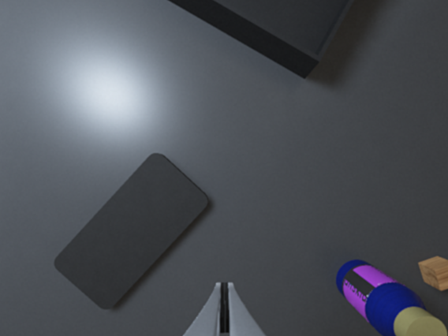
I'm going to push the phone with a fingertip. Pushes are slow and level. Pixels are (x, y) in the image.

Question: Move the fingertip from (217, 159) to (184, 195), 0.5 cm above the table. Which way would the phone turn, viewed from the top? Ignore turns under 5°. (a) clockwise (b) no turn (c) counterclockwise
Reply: b
